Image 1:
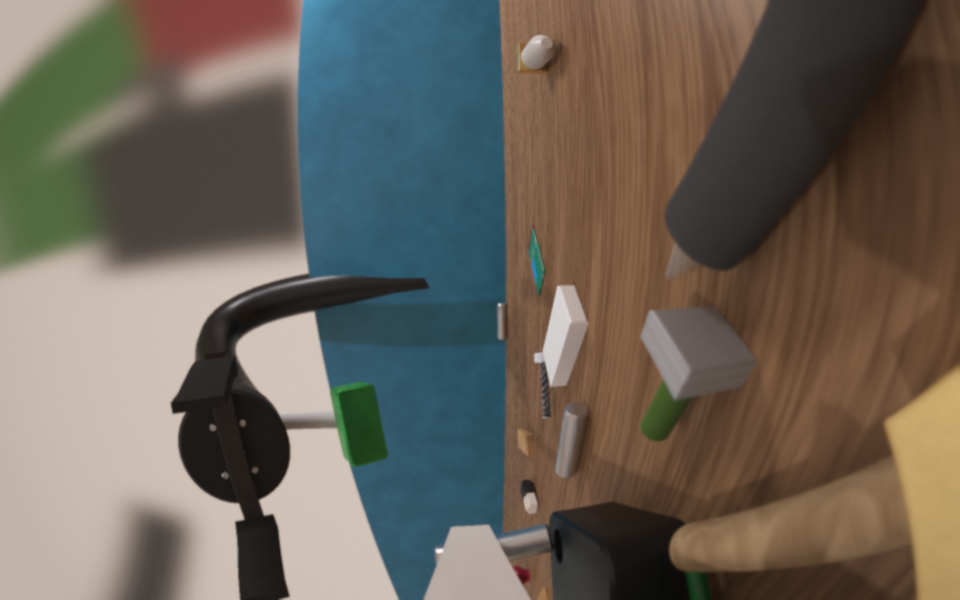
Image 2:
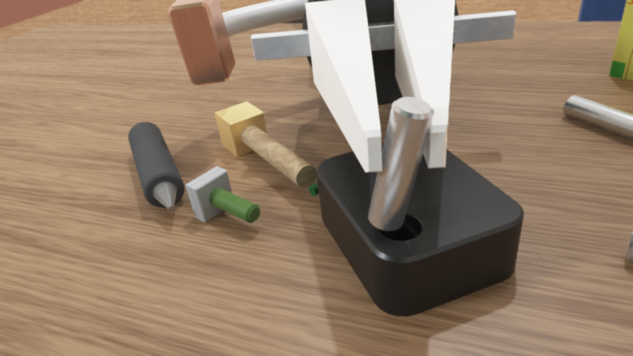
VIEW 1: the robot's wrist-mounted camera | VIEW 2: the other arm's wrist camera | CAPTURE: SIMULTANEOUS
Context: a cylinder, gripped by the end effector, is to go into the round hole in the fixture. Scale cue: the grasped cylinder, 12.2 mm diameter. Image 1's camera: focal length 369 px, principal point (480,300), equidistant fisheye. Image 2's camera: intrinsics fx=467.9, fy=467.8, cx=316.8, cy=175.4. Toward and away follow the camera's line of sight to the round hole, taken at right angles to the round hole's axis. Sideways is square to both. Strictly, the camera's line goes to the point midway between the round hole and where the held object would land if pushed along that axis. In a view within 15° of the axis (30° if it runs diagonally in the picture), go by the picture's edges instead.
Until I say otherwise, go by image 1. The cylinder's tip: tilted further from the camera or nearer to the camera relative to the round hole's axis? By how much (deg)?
nearer, 10 deg
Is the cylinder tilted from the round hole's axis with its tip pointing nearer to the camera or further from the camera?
nearer
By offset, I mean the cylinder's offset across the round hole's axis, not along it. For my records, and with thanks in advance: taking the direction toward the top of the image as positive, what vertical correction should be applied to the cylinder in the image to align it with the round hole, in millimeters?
-4.2 mm
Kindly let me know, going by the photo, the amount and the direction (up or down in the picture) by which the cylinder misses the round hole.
Up, 4.2 mm
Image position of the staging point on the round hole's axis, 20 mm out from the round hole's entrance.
(507,552)
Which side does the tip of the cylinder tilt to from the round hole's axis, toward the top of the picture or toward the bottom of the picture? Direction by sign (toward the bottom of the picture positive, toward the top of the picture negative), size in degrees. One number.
-7
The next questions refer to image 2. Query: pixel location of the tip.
(385,220)
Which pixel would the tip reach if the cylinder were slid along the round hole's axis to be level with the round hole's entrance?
(385,227)
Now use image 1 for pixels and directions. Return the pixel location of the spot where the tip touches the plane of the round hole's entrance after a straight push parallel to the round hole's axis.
(558,535)
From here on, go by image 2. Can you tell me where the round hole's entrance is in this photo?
(400,226)
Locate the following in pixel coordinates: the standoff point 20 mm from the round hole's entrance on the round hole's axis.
(399,177)
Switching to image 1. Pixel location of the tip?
(551,536)
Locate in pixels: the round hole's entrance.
(557,545)
